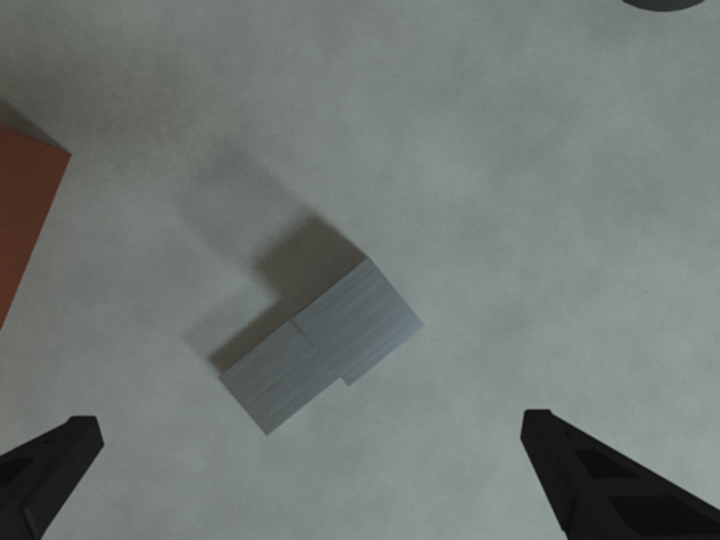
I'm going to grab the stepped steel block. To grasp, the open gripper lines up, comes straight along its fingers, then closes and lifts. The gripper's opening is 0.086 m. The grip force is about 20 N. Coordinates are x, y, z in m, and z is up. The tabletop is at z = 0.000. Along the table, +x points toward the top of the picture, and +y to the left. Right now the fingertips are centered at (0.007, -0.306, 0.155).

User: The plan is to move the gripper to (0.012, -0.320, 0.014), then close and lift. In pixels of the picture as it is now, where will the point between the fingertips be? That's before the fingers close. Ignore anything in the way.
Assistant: (367, 311)

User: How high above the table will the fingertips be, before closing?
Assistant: 0.014 m

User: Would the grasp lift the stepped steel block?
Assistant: Yes
